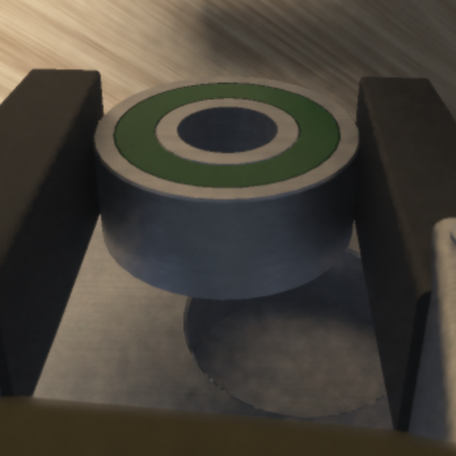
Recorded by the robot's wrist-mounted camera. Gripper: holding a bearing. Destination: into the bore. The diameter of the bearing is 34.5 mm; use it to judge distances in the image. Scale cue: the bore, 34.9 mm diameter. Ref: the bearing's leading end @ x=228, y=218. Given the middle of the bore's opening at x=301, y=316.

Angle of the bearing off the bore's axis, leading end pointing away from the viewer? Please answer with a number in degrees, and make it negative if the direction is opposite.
-6

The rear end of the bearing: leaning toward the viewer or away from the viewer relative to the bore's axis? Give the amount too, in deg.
Away, 6°

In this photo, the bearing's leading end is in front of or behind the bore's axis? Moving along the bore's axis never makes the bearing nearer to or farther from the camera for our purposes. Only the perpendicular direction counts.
Behind

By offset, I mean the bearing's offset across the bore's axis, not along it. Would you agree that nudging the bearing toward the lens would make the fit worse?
No

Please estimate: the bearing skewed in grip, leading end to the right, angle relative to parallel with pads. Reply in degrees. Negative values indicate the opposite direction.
0
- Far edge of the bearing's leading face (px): x=235, y=157
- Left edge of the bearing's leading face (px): x=105, y=214
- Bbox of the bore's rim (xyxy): [186, 240, 416, 413]
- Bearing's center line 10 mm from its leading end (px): x=227, y=155
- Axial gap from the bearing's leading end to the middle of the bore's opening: 18.3 mm
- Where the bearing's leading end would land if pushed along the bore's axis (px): x=228, y=309
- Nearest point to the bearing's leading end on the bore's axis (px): x=308, y=224
